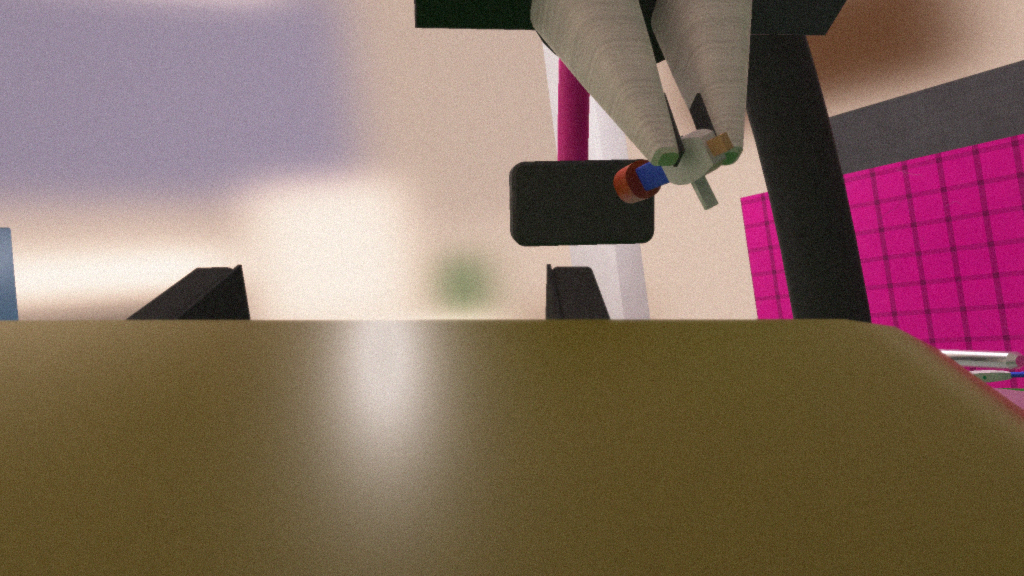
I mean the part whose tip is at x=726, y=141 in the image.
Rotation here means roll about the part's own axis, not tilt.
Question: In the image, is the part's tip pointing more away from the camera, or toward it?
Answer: toward
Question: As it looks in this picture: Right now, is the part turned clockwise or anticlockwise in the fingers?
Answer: anticlockwise
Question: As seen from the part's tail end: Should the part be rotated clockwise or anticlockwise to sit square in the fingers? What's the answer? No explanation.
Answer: anticlockwise
